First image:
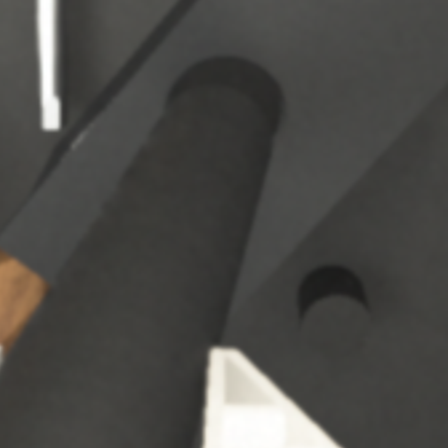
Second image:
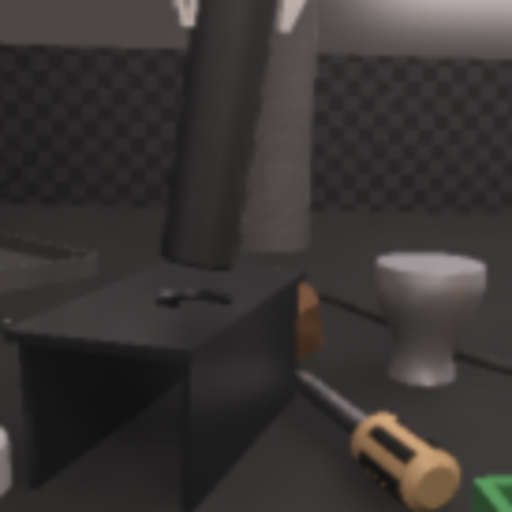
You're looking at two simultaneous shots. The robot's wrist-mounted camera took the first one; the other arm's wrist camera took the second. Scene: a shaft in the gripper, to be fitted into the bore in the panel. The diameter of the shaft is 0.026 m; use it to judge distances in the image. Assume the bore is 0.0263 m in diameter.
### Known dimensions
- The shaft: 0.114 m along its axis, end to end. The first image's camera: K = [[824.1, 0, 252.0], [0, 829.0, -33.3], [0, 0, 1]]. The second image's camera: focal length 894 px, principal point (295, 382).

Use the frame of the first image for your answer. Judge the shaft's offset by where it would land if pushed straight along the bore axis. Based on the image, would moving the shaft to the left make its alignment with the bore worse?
Yes

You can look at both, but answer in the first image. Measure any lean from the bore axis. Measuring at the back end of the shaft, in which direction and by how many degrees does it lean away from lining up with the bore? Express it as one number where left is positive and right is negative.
+9°

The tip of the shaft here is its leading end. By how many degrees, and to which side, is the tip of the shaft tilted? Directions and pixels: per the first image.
9° to the right

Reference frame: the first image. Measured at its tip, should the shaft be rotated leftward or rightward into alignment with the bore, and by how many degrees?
Leftward, 9°
